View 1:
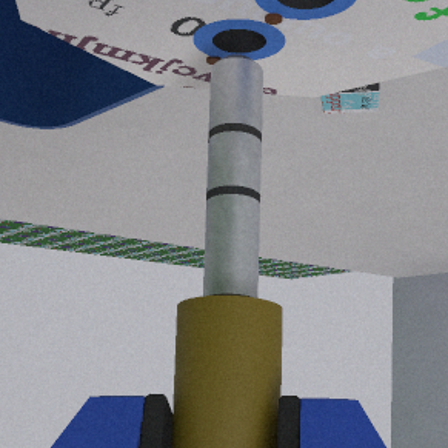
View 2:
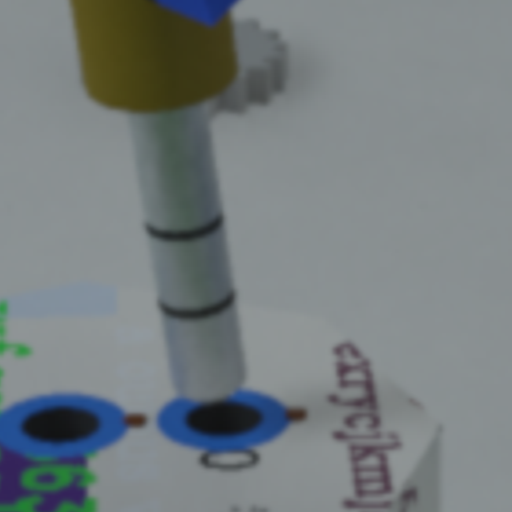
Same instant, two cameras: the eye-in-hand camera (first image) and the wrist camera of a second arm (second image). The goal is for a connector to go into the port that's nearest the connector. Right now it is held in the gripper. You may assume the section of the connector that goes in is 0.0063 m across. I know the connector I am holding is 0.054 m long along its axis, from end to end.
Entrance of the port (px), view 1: x=239, y=41
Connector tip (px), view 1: x=237, y=65
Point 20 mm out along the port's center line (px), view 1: x=237, y=205
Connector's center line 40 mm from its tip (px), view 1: x=227, y=394
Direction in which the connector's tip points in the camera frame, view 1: [0.03, -0.99, 0.13]
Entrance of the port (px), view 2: x=223, y=419
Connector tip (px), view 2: x=211, y=388
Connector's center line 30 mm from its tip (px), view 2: x=161, y=75
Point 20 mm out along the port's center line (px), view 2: x=220, y=206
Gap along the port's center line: 3 mm
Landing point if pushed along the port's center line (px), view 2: x=211, y=424
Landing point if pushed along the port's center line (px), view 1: x=237, y=36
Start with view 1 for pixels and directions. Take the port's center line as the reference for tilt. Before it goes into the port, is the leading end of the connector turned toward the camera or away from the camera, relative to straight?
away
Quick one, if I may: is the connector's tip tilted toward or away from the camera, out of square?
Away
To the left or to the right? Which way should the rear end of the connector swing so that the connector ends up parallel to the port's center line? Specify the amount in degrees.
Right, 1°
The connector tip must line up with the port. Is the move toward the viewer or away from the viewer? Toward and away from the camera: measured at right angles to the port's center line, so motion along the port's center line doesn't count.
Away
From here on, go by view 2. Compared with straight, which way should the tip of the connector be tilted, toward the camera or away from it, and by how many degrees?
Toward the camera, 6°
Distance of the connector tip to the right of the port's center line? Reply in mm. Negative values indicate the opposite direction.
-1
